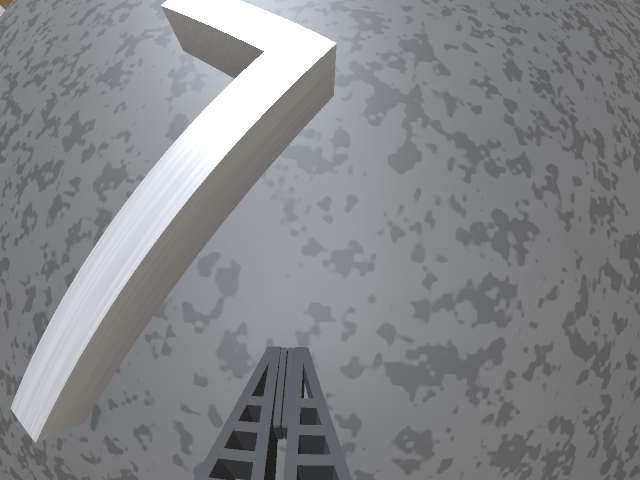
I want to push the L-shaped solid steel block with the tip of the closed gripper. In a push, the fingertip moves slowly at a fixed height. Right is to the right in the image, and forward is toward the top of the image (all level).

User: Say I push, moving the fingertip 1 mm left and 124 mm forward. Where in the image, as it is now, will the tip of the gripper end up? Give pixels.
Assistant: (295, 38)

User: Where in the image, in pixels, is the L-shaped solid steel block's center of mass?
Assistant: (173, 179)

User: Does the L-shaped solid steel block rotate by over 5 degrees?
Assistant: Yes.
